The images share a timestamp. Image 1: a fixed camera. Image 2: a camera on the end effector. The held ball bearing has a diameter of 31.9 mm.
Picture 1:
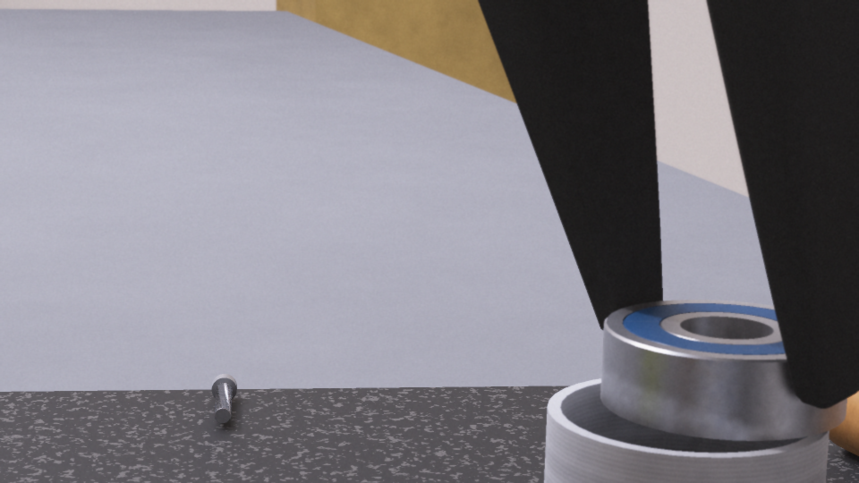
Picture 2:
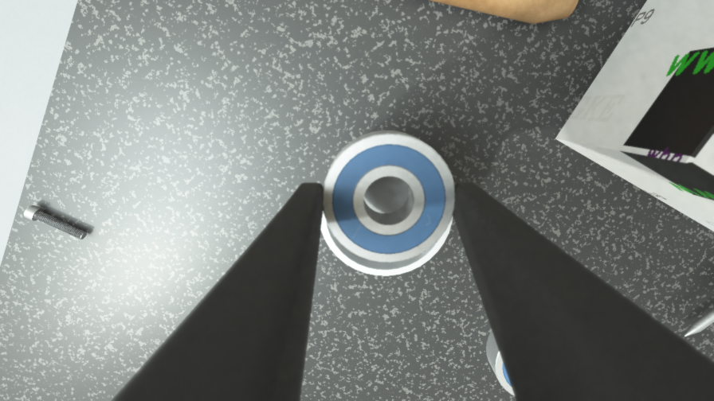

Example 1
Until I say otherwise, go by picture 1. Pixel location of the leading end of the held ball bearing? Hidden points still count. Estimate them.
[721, 402]
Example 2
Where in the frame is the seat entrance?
[686, 412]
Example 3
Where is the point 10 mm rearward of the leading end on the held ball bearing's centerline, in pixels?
[726, 329]
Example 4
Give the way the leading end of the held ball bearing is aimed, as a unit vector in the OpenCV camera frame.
[-0.03, 0.98, 0.20]
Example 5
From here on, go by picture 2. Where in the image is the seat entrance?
[385, 213]
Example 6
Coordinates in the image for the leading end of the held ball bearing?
[385, 191]
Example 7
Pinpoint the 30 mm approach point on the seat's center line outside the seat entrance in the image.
[397, 258]
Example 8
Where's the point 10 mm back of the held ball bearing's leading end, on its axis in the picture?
[388, 200]
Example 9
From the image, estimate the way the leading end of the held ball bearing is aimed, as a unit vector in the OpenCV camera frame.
[0.00, -0.25, 0.97]
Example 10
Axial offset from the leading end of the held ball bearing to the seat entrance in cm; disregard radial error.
0.03 cm
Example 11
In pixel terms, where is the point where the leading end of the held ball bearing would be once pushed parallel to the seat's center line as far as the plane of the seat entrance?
[385, 191]
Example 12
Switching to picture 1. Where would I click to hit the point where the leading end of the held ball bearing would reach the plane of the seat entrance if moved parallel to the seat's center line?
[721, 405]
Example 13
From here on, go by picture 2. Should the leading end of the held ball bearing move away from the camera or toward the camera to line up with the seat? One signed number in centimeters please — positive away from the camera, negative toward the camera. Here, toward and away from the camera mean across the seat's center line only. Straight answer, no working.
0.61
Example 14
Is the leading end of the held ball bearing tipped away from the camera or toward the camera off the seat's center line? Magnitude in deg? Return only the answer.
0 deg
